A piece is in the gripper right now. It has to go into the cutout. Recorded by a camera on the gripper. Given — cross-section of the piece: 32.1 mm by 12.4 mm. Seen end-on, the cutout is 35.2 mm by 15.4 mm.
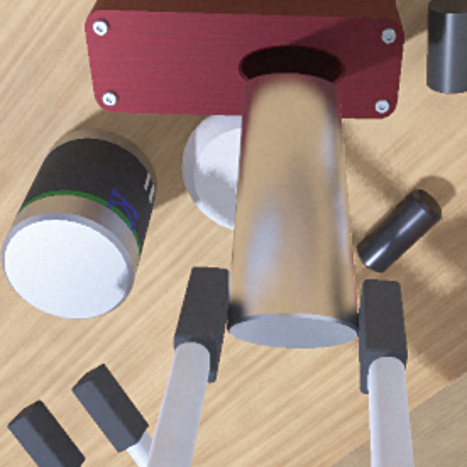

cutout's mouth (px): (292, 69)
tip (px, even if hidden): (291, 89)
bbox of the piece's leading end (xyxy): [247, 74, 336, 103]
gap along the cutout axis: 11.9 mm
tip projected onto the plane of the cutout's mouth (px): (291, 75)
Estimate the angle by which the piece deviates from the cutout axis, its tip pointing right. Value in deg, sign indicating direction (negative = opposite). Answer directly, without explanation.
0
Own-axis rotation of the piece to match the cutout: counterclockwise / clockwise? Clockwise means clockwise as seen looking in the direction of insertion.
counterclockwise
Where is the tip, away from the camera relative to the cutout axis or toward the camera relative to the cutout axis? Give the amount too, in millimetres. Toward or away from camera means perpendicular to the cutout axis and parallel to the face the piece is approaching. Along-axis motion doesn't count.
away, 1.9 mm
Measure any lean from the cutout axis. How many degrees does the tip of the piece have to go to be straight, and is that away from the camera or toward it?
7°, away from the camera
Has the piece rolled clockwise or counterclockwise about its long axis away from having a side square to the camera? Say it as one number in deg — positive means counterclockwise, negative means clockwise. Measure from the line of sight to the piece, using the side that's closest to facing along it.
-4
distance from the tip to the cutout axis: 1.9 mm
